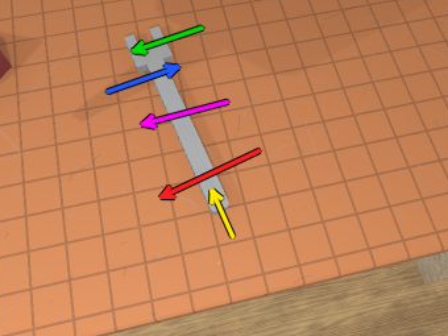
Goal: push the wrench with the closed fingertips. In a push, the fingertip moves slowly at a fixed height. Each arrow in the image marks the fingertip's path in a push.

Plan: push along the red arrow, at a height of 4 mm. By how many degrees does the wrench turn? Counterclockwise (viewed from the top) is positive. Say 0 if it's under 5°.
-25
